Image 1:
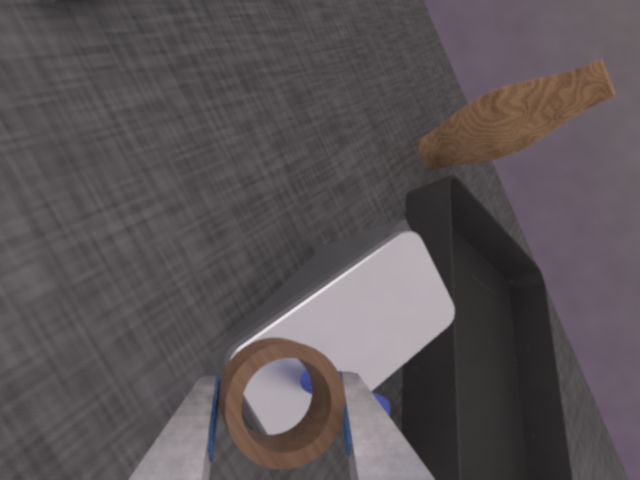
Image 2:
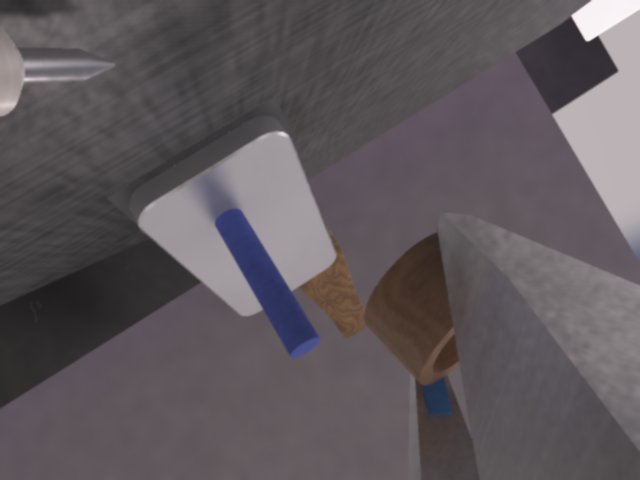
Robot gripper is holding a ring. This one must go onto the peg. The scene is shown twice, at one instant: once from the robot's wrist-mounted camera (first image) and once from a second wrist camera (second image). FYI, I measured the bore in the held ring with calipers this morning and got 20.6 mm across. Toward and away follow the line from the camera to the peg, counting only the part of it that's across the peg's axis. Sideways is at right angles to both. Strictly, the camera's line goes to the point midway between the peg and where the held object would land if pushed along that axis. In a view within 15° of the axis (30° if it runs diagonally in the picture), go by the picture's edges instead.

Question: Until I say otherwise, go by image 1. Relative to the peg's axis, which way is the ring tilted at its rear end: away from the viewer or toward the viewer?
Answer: toward

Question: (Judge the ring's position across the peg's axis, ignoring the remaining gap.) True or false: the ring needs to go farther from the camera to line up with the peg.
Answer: True

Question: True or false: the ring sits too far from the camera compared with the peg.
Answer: False
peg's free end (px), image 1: (377, 411)
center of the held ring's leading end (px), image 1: (272, 392)
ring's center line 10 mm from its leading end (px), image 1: (281, 399)
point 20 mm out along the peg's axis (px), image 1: (418, 430)
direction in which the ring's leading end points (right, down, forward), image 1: [-0.28, 0.11, 0.95]
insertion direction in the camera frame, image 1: [-0.45, 0.04, 0.89]
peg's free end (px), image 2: (305, 348)
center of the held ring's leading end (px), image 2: (413, 280)
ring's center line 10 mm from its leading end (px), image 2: (447, 312)
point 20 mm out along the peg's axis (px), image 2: (346, 417)
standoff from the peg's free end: 0.0080 m
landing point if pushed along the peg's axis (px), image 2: (391, 252)
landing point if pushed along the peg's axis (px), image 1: (262, 385)
